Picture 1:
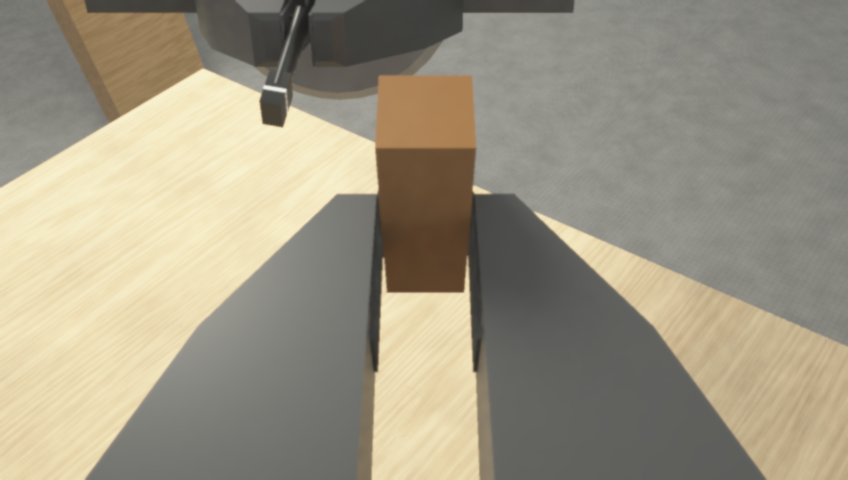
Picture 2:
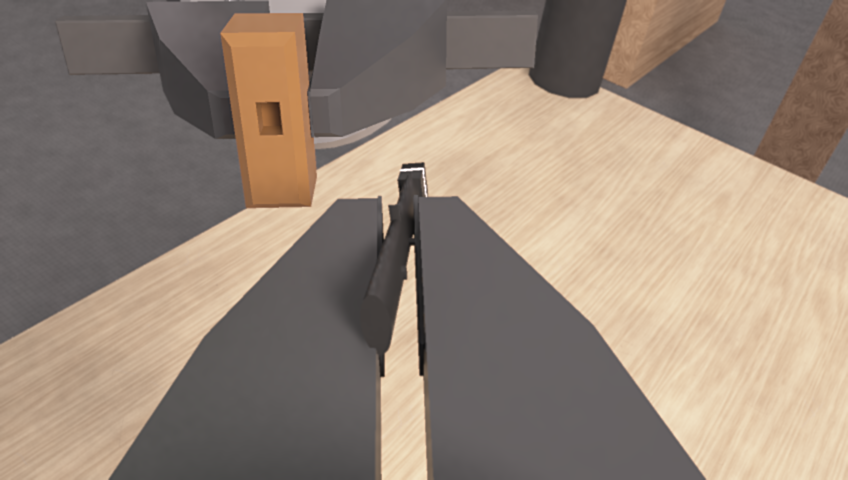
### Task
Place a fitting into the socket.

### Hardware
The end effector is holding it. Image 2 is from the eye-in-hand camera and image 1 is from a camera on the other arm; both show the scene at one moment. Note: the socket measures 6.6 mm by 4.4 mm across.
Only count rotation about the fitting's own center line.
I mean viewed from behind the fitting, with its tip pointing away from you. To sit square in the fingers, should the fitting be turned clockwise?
yes
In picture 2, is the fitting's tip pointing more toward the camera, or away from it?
away
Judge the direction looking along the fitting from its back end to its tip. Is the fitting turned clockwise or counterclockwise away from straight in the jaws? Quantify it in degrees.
6° counterclockwise
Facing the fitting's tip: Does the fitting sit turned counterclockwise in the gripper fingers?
no
